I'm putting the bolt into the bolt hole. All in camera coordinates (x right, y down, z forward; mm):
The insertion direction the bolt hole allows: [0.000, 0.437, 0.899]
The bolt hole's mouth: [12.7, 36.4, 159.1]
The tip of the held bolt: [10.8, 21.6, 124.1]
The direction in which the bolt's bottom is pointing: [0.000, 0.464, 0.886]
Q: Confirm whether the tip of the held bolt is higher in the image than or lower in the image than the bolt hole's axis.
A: lower

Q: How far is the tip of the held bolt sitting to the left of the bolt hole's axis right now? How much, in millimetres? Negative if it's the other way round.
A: 2

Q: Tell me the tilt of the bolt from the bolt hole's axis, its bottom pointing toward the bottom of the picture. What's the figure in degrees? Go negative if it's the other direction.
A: 2
